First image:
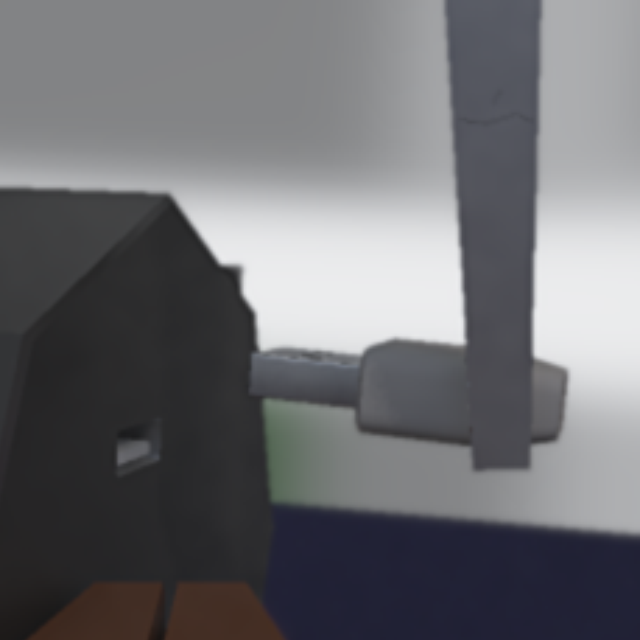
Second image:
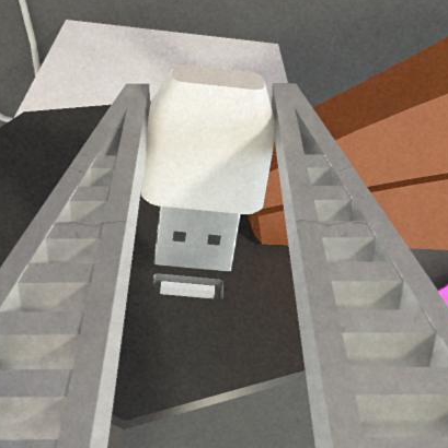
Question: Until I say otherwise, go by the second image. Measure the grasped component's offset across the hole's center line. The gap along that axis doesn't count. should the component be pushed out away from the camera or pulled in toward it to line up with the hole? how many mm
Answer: pushed out away from the camera, 9 mm

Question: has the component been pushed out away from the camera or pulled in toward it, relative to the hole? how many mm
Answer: pulled in toward the camera, 9 mm

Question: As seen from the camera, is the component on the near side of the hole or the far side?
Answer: near

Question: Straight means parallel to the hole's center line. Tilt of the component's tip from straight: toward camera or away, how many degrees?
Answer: Toward, 2°
